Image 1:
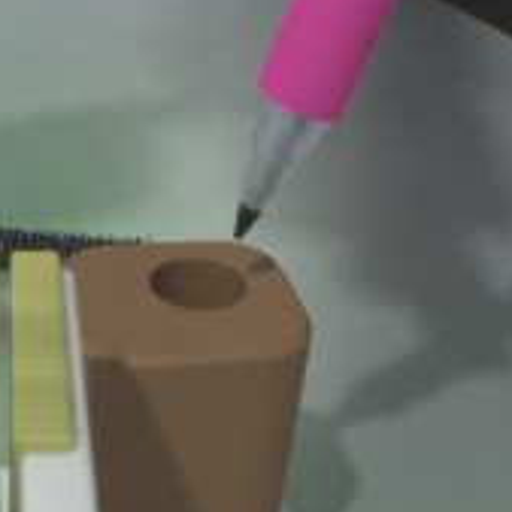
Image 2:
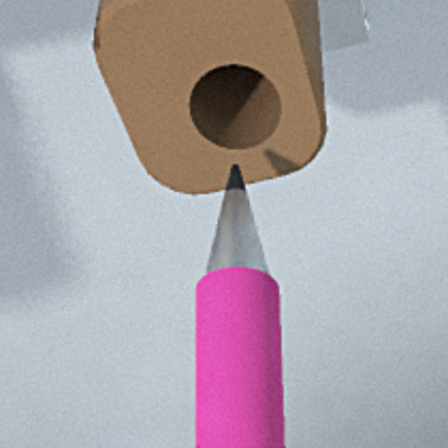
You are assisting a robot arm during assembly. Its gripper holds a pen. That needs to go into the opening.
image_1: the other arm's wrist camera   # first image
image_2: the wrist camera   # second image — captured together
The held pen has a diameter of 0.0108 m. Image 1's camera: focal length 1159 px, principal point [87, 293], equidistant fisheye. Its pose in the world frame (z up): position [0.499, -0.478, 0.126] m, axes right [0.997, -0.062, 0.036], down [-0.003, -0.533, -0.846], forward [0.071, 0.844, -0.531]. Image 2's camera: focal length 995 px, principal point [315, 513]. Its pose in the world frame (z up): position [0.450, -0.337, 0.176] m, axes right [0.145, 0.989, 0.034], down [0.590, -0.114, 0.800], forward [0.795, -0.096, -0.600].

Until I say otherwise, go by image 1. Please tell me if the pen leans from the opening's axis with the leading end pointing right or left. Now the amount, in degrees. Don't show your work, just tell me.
Left, 16.2°
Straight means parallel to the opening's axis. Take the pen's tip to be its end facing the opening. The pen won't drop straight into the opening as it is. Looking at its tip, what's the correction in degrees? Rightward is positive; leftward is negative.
+16.2°
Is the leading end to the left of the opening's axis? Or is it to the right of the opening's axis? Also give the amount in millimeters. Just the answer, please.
Right, 4.2 mm
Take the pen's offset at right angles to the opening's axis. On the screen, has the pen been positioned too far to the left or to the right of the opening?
It has been positioned too far to the right.
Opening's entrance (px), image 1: [198, 283]
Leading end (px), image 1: [237, 237]
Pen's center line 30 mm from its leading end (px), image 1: [334, 20]
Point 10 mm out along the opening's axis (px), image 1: [205, 213]
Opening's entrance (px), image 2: [235, 108]
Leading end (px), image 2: [235, 166]
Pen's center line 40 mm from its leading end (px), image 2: [240, 435]
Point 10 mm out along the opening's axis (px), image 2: [234, 151]
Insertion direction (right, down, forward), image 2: [-0.03, -0.80, 0.60]
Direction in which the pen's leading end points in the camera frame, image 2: [-0.04, -0.94, 0.35]
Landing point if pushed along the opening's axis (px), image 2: [236, 136]
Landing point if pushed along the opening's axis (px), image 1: [231, 286]
